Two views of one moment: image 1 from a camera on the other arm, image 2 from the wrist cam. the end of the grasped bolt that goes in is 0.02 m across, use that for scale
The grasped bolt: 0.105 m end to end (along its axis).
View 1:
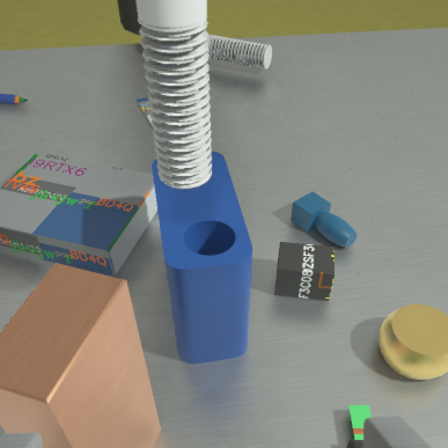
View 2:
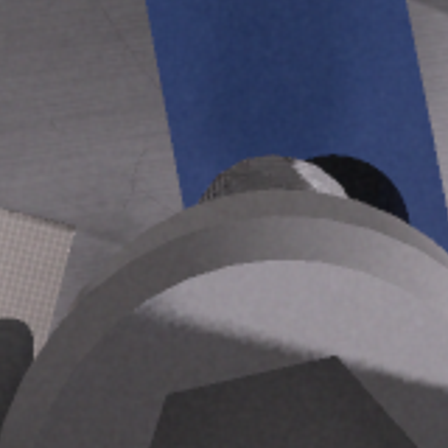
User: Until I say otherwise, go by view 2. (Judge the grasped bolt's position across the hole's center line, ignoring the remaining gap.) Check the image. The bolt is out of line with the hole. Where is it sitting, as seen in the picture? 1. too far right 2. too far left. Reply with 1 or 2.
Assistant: 2
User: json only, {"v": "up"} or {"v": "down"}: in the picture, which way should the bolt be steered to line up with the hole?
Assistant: {"v": "down"}
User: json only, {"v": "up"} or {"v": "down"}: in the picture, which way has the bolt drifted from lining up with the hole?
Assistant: {"v": "up"}
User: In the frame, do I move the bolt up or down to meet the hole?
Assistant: down
